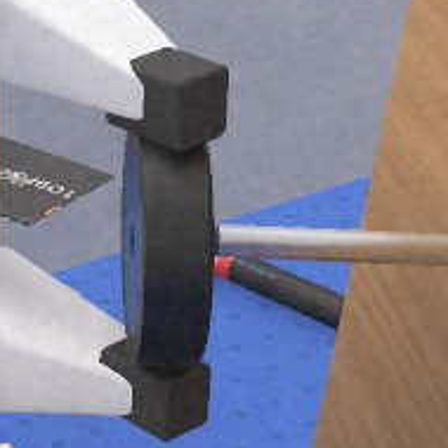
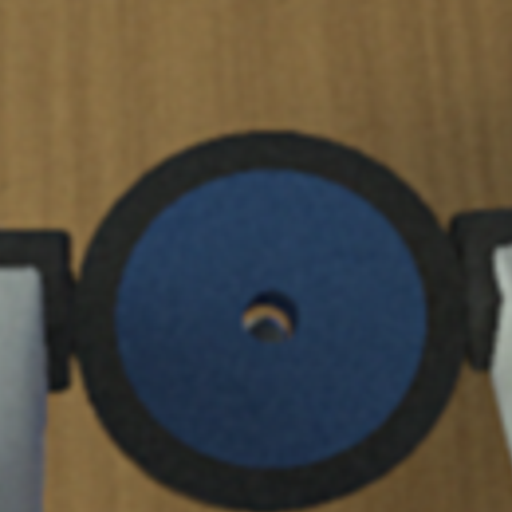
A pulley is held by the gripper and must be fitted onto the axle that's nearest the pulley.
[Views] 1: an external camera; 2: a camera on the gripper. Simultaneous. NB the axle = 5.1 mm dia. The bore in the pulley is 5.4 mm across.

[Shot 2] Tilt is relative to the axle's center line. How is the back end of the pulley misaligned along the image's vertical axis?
Tilted down
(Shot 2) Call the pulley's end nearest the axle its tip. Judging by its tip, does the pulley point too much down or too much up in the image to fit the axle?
up
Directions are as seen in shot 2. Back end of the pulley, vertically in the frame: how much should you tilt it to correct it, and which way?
3°, up
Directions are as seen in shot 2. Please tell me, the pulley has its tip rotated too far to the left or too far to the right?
Too far to the left.
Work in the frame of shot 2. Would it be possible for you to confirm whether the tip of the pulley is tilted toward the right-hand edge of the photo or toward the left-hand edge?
It is tilted toward the left-hand edge.
